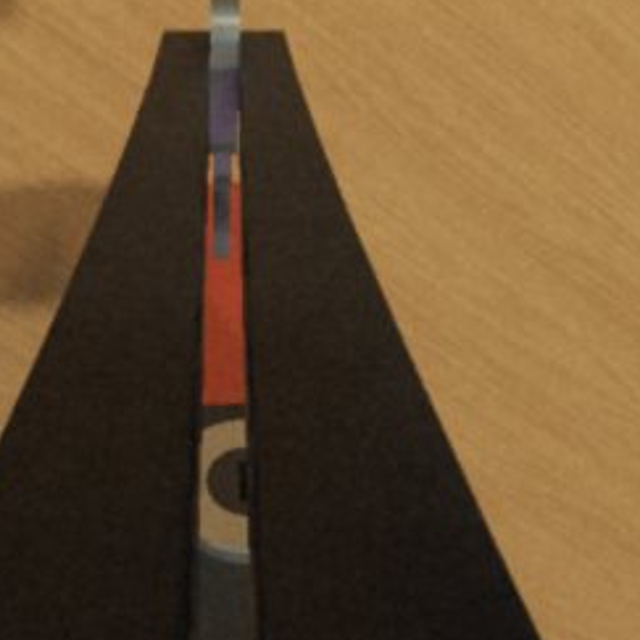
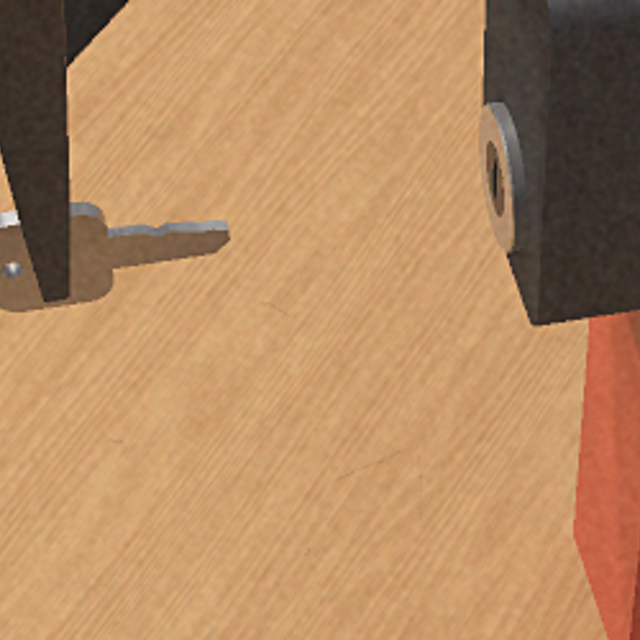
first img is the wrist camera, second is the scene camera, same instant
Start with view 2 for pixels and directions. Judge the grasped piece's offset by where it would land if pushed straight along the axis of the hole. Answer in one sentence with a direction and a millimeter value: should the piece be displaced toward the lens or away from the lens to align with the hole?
It should be displaced 4.4 mm away from the lens.

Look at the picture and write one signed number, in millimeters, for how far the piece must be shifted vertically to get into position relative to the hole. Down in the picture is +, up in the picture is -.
-1.9 mm

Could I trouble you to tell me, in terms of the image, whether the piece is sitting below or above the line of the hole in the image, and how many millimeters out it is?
Below, 1.9 mm

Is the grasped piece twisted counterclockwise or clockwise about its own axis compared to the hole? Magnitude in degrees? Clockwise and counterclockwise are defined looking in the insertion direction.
2.8 degrees clockwise

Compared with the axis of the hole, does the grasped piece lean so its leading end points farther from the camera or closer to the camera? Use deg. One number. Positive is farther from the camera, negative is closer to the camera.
-0.4
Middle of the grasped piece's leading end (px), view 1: (221, 253)
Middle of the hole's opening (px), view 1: (246, 480)
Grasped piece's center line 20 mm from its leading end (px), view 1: (222, 139)
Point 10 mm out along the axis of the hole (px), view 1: (247, 440)
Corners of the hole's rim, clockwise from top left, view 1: (236, 460), (252, 459), (256, 501), (240, 501)
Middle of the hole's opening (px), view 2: (495, 178)
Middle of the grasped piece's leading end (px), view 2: (228, 230)
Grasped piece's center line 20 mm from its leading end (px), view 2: (121, 246)
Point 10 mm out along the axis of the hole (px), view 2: (443, 186)
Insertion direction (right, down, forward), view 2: [0.98, -0.17, 0.10]
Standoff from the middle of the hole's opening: 51.6 mm
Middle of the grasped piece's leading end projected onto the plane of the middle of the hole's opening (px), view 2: (501, 188)
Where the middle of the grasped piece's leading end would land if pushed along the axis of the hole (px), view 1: (221, 489)
